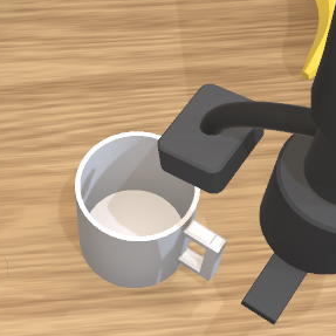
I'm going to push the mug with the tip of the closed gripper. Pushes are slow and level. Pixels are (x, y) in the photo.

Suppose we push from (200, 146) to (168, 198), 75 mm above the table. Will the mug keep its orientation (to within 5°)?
No
